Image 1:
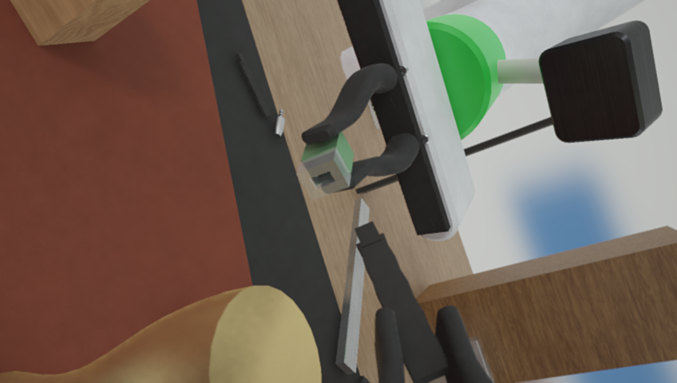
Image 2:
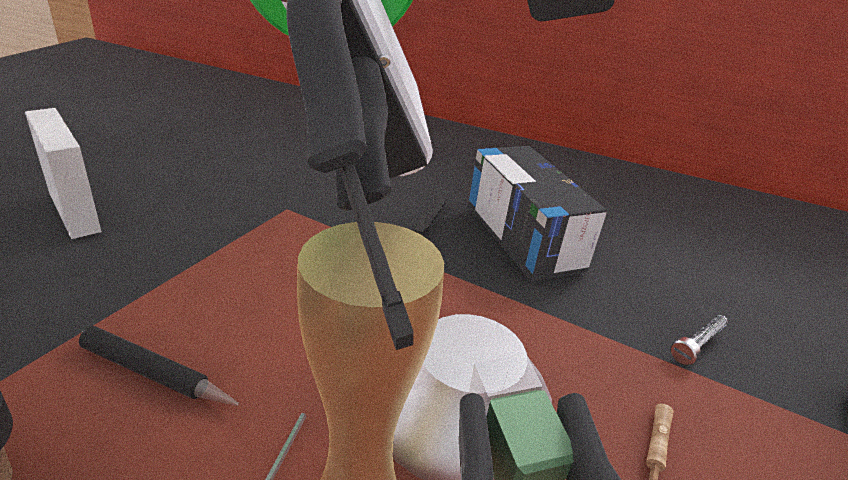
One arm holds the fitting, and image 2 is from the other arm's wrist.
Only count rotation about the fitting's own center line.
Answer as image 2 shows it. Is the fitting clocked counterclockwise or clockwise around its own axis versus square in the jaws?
Clockwise
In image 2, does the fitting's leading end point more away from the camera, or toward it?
Toward
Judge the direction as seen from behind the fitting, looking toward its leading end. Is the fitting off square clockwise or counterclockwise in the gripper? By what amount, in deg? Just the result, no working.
18° counterclockwise
